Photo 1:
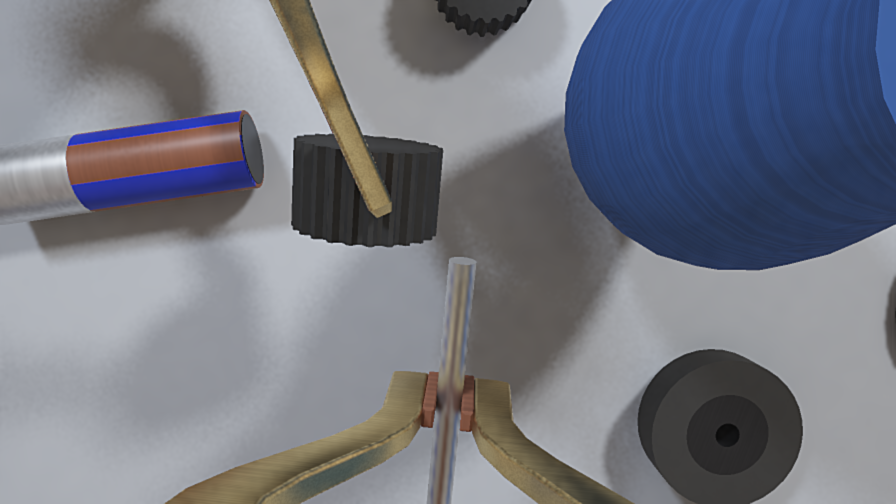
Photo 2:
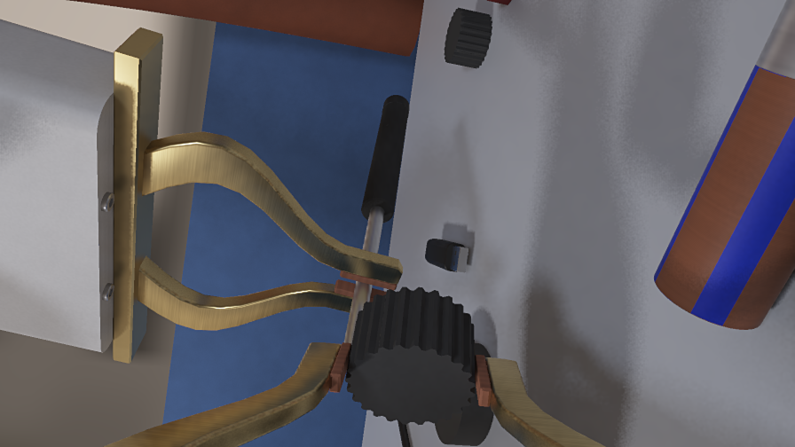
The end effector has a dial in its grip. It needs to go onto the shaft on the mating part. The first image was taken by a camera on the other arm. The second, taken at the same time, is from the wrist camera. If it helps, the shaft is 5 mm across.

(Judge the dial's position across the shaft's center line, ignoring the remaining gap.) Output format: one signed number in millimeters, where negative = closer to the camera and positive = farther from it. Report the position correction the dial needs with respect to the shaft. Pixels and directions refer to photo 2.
17.5
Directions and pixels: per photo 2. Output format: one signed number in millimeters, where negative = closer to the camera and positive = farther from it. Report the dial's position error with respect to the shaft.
-17.5
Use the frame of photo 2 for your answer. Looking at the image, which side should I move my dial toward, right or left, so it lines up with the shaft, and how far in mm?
Left, 15.0 mm
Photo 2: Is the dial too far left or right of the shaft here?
right
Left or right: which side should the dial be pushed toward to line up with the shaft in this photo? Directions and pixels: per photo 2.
left
